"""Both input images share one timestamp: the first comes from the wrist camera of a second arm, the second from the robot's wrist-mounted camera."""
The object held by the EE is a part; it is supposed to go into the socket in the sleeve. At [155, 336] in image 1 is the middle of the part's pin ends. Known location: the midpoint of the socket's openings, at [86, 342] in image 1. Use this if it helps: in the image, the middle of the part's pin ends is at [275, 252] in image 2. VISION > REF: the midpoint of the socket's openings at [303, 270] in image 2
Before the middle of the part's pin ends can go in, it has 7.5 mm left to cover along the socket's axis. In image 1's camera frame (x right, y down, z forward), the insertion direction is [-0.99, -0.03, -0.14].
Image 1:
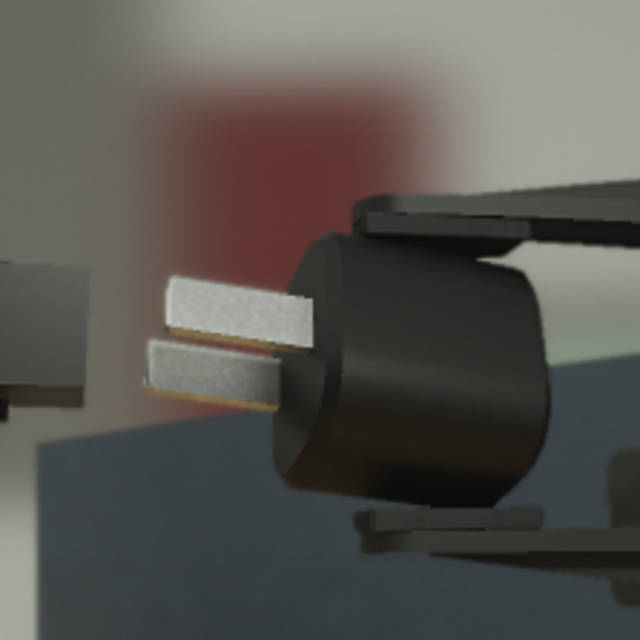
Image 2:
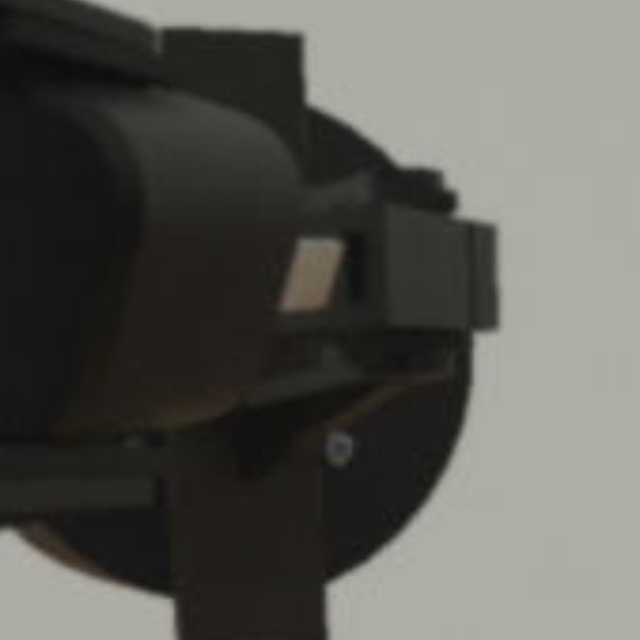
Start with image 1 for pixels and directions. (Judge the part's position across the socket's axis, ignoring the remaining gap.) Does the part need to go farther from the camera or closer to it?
Closer to the camera, by 2.0 mm.
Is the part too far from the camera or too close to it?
Too far from the camera, by 2.0 mm.
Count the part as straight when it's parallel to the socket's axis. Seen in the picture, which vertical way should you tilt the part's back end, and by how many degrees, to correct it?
Up, 6.0°
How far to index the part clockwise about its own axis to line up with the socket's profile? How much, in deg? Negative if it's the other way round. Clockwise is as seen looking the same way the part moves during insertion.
-23.0
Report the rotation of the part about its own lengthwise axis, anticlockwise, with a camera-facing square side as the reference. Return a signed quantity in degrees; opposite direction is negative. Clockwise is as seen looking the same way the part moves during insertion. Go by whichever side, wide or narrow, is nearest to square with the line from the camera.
-33.4
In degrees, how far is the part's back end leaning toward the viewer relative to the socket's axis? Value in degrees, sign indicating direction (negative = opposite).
-3.6
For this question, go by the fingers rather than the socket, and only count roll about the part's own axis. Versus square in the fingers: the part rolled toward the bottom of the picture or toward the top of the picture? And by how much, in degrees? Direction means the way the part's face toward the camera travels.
22.5° up
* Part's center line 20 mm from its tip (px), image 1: [331, 363]
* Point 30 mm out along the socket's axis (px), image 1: [361, 354]
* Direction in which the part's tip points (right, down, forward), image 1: [-0.97, -0.12, -0.21]
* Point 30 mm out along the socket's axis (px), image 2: [108, 250]
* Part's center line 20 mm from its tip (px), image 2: [158, 256]
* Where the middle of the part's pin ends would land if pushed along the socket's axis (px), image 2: [317, 257]
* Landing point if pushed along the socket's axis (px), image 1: [87, 334]
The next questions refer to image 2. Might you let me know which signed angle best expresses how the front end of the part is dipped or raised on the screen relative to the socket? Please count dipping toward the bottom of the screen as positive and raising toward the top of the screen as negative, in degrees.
-4.4°
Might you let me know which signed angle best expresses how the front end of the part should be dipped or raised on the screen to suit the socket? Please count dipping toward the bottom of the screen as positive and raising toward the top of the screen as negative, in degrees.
+4.4°
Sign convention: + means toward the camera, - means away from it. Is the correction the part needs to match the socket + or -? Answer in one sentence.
The correction is -.
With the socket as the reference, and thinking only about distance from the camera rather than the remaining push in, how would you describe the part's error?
Closer to the camera than the target
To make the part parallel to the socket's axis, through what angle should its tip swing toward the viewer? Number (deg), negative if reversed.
5.4
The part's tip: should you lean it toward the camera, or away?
toward
